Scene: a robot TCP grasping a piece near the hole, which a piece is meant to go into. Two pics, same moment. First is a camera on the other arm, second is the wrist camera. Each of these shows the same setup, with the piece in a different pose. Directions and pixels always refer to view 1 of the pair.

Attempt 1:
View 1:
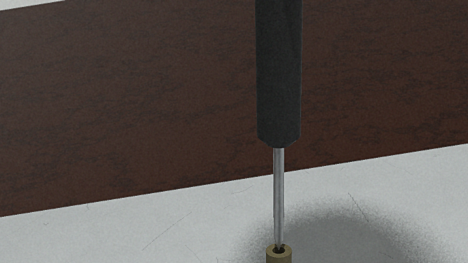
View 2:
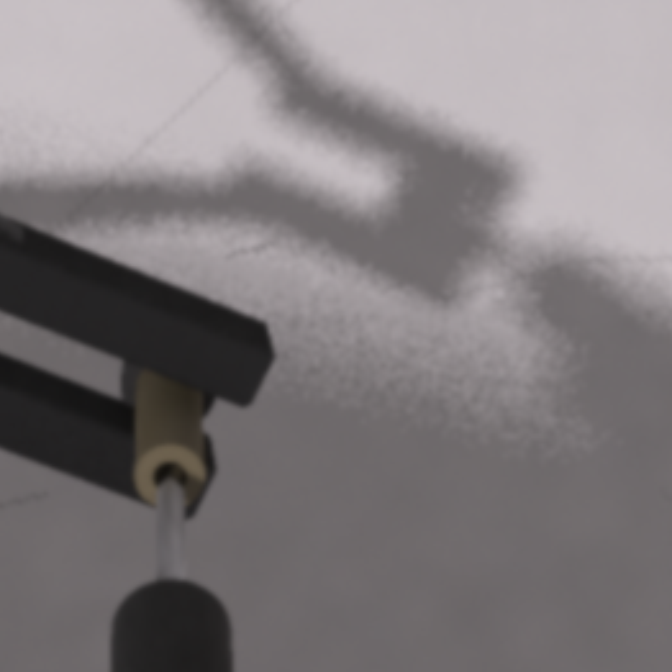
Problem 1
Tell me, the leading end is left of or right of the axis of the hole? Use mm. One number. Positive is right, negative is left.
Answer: 0.0

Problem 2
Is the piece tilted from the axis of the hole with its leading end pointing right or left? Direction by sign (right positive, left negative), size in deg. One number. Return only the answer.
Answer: 0
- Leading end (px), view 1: [278, 249]
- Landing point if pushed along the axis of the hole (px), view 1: [278, 250]
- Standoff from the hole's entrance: 0.2 mm

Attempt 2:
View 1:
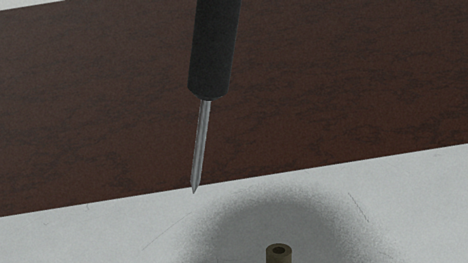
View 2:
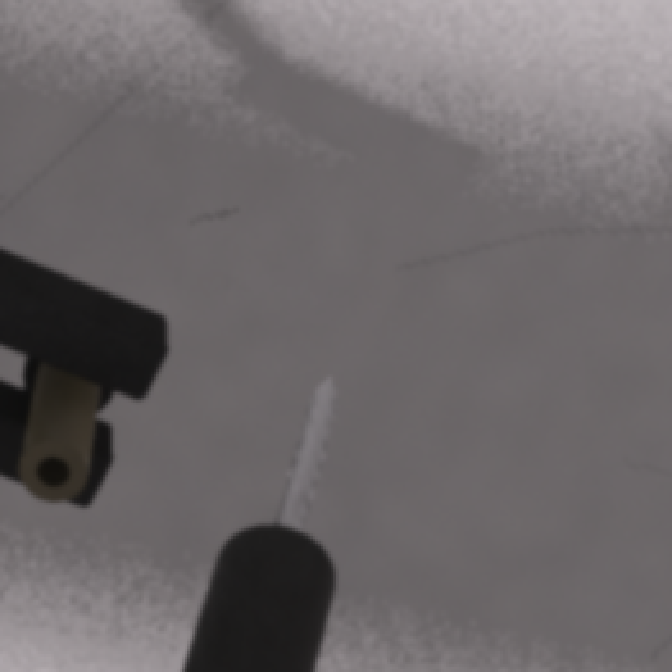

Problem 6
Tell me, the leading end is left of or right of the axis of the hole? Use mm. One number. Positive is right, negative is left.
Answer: -20.3

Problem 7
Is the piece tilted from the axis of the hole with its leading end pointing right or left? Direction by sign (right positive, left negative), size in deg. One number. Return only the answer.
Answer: -9
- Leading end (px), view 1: [193, 193]
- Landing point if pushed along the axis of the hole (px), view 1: [194, 213]
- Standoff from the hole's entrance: 5.9 mm

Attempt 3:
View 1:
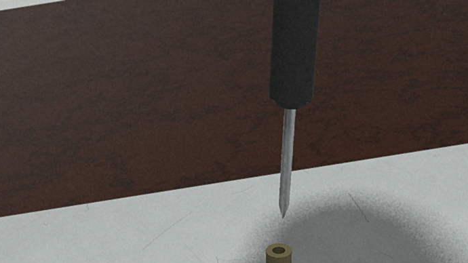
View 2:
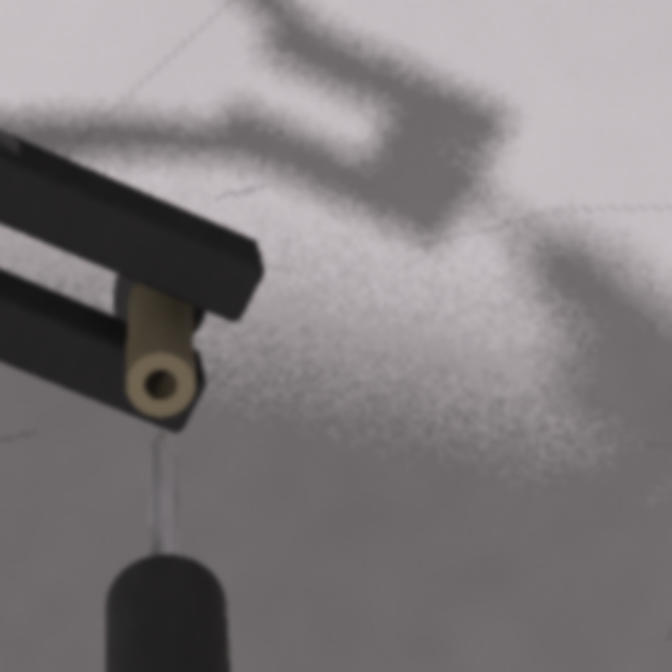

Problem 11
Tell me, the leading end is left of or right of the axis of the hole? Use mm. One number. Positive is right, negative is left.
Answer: 1.0

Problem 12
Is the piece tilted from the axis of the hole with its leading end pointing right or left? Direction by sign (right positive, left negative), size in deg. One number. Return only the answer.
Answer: -3
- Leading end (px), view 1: [282, 218]
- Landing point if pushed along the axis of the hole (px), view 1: [282, 249]
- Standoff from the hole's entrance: 8.5 mm

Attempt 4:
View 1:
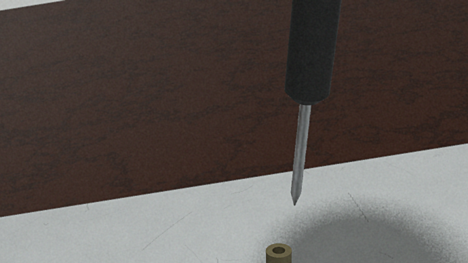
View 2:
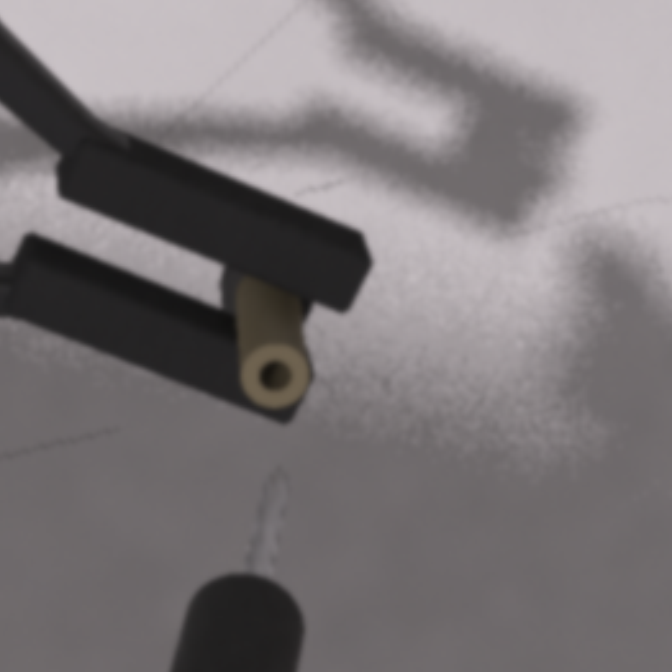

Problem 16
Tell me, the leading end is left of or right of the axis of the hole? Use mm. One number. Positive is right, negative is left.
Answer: 3.6

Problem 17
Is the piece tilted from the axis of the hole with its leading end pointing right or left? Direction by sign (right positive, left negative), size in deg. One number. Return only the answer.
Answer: -4
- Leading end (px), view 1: [294, 205]
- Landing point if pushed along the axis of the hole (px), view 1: [294, 245]
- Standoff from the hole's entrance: 11.2 mm

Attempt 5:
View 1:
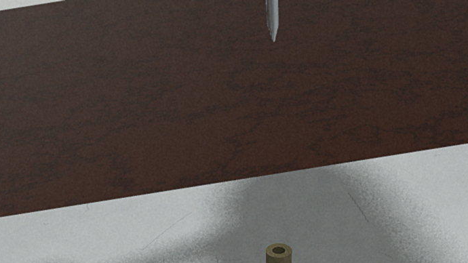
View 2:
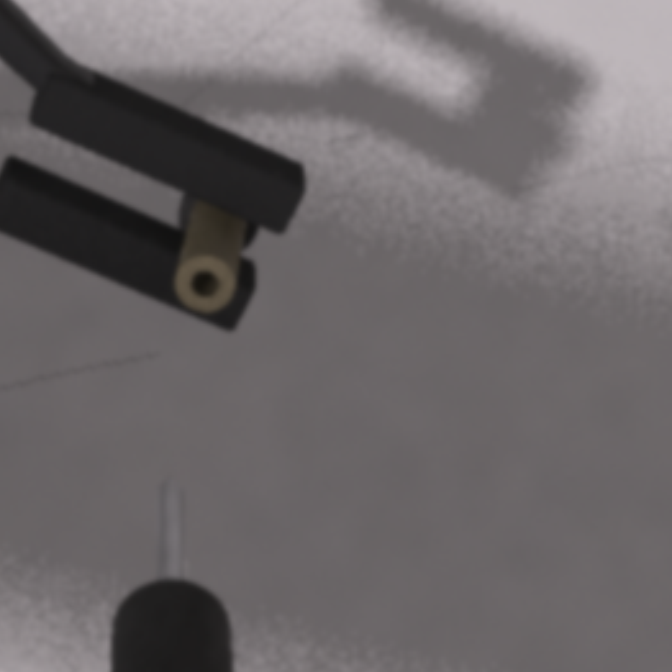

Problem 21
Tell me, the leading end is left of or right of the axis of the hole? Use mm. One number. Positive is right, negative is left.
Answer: -1.0

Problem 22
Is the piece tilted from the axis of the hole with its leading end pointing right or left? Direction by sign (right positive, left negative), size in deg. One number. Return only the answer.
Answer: 2
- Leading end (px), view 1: [273, 41]
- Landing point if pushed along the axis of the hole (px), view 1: [274, 249]
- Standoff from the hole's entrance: 50.7 mm
